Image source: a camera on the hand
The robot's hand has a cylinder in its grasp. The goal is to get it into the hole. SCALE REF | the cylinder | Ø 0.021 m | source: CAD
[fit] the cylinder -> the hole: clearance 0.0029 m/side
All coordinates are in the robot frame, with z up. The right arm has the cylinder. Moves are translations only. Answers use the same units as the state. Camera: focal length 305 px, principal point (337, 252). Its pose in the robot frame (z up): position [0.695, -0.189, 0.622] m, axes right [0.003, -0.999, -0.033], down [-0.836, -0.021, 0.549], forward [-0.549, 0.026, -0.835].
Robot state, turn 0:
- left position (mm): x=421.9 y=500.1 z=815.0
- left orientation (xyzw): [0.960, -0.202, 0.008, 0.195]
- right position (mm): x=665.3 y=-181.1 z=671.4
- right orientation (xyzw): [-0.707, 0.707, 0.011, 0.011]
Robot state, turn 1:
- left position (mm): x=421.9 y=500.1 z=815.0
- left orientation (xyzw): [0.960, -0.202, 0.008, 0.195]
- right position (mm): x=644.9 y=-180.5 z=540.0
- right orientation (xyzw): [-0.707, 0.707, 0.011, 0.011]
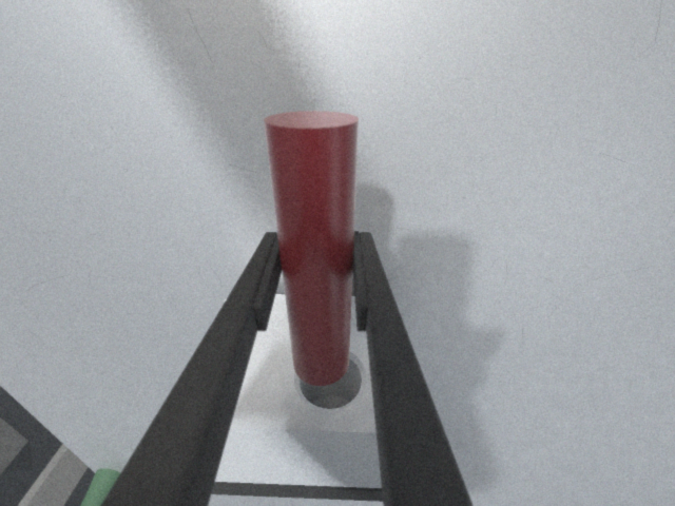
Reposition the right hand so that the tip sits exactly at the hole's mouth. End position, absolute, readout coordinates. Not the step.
x=626.5 y=-183.4 z=533.5
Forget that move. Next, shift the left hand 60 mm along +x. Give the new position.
x=481.9 y=500.1 z=815.0
